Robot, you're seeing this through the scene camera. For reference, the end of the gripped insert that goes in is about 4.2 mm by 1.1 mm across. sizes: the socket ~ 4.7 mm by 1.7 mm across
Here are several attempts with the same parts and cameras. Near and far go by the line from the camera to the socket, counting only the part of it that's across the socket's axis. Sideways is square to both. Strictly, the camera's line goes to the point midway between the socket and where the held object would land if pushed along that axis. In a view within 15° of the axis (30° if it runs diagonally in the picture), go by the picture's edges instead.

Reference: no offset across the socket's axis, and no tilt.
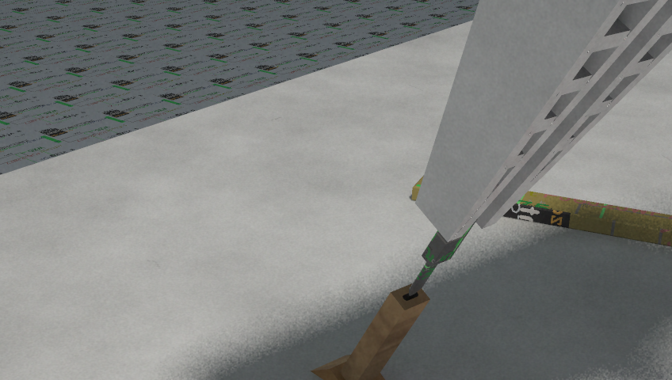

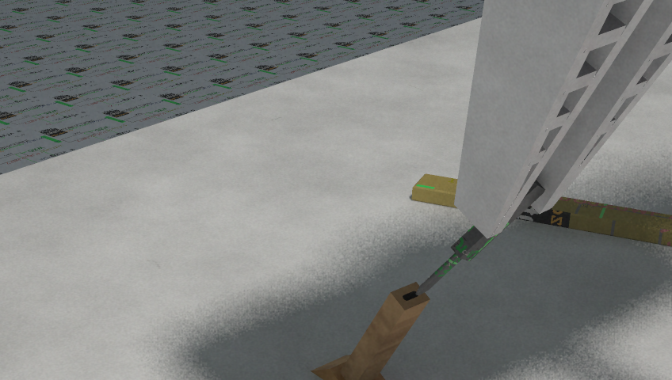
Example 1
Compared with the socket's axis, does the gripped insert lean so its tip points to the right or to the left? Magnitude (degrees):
Left, 13°
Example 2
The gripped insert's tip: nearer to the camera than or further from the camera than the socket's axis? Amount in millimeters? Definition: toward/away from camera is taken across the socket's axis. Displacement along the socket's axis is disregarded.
Nearer, 0.5 mm
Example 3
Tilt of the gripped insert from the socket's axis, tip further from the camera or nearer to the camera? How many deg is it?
Nearer, 29°
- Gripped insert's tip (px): (417,294)
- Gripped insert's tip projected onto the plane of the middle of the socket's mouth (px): (413,299)

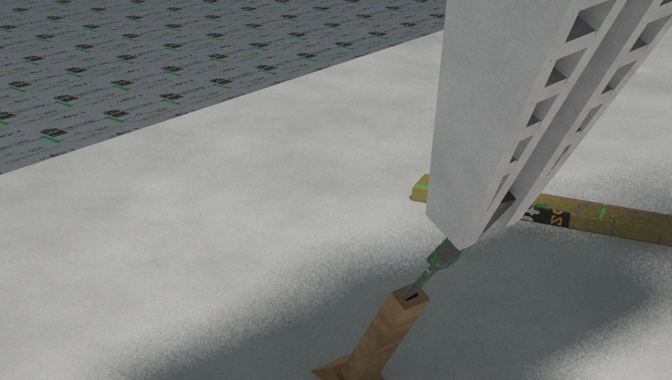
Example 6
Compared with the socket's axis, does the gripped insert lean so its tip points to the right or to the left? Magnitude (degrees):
Left, 8°
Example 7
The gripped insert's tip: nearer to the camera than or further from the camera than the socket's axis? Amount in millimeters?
Nearer, 3.7 mm
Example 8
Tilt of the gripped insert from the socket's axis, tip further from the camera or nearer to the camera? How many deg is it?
Nearer, 6°
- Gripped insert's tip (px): (404,298)
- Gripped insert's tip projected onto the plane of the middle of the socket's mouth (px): (401,303)

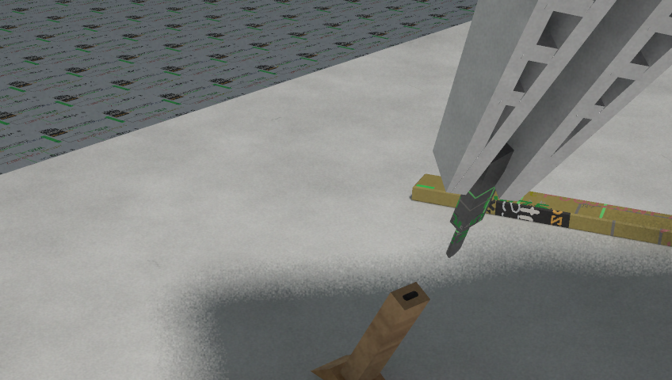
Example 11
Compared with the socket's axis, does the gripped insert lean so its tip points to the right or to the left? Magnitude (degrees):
Right, 6°
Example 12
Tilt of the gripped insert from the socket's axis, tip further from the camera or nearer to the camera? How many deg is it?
Further, 13°
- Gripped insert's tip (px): (450,255)
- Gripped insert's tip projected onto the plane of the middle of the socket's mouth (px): (420,300)

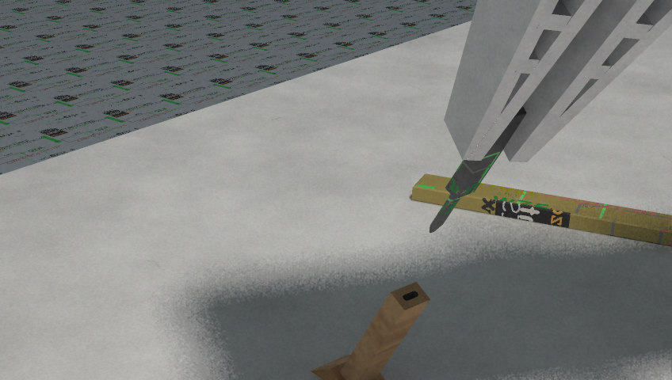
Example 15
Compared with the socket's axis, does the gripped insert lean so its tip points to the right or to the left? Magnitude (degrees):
Left, 1°
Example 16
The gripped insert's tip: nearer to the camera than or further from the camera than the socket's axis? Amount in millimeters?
Further, 2.3 mm
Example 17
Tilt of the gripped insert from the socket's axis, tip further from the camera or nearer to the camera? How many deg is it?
Nearer, 1°
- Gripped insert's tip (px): (431,231)
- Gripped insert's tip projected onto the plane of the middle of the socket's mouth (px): (400,281)

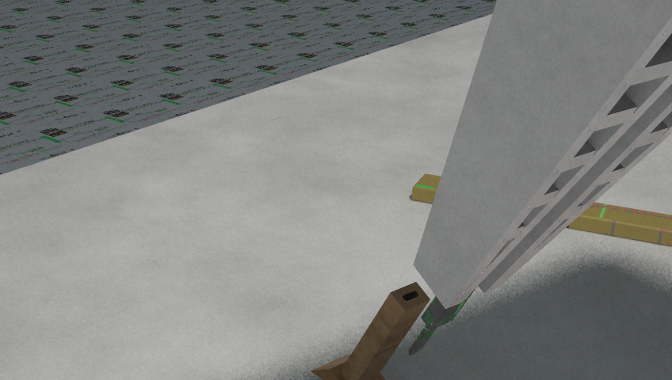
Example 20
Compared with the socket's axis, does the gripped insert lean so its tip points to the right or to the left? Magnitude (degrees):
0°
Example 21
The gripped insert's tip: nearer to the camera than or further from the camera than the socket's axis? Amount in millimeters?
Nearer, 15.3 mm
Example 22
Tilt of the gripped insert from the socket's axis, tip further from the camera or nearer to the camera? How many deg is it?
Further, 2°
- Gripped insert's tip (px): (411,354)
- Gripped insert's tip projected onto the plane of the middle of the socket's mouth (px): (411,354)

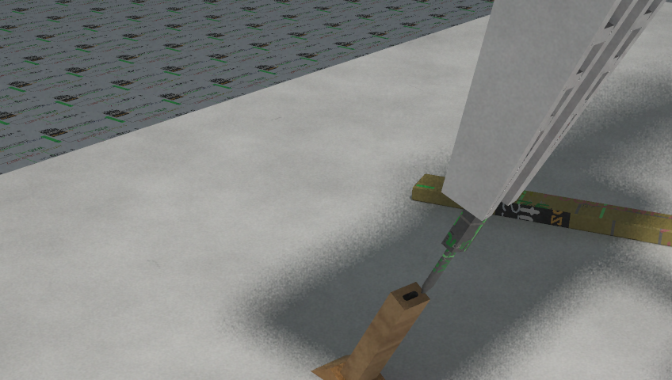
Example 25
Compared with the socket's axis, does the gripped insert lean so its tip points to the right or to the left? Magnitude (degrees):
0°
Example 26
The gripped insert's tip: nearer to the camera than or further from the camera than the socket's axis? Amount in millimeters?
Further, 2.9 mm
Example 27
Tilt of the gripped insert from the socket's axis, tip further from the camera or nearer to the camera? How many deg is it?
Nearer, 19°
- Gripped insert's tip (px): (423,292)
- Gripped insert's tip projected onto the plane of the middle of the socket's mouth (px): (422,293)

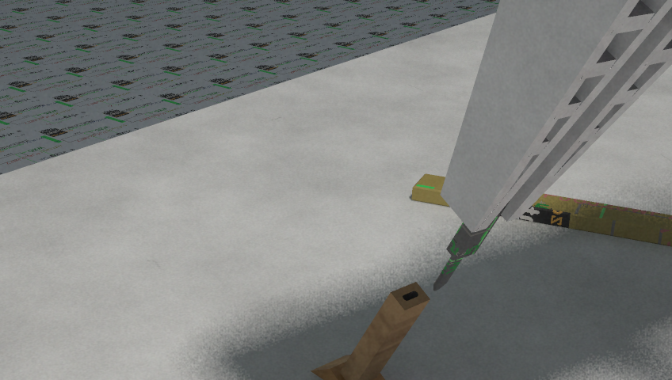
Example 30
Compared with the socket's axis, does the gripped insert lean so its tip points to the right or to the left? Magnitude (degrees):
Right, 1°
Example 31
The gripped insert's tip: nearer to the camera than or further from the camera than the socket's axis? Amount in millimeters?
Further, 3.4 mm
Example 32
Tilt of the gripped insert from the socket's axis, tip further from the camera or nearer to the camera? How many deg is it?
Nearer, 1°
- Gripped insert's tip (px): (436,289)
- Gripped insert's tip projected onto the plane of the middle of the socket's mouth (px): (430,297)
